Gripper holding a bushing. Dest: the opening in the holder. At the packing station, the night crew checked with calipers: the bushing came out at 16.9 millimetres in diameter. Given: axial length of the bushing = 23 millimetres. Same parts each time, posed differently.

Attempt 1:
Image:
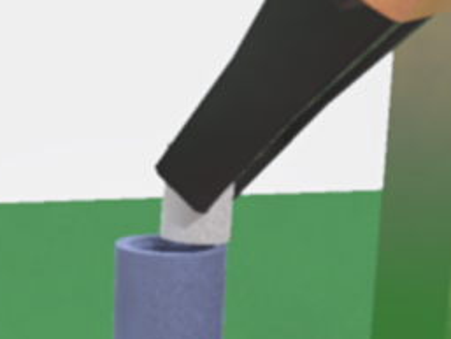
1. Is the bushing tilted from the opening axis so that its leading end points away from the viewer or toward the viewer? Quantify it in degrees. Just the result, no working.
toward, 1°

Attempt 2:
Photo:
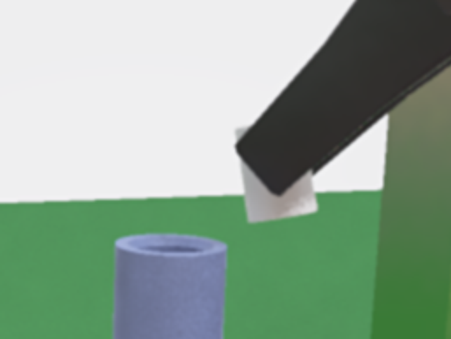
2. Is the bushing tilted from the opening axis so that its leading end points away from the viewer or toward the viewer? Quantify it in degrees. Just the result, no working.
toward, 7°

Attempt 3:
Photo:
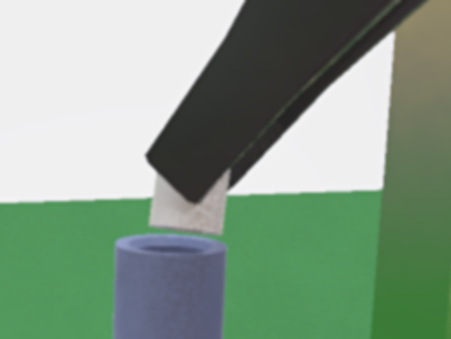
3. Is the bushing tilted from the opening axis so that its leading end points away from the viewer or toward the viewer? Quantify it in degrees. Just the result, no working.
toward, 13°

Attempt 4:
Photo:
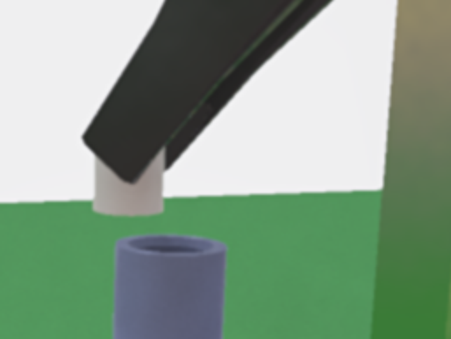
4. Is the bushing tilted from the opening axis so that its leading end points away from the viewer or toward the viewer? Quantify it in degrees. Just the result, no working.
0°

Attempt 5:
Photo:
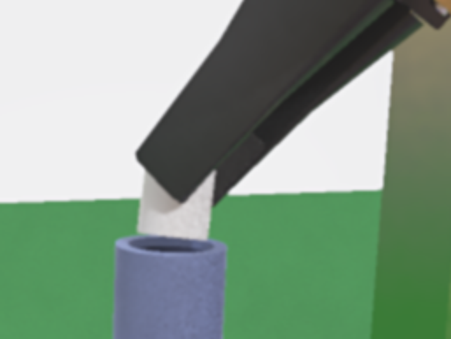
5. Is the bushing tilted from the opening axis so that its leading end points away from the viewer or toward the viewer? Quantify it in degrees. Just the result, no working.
toward, 10°

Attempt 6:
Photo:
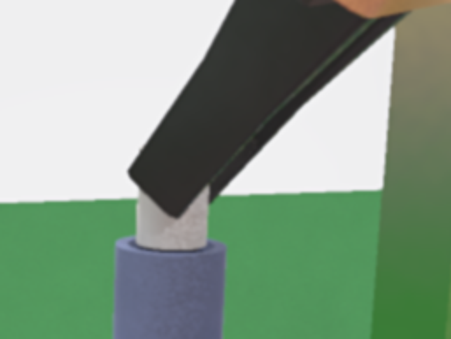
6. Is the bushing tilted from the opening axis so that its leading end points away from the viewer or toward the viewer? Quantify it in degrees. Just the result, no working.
0°
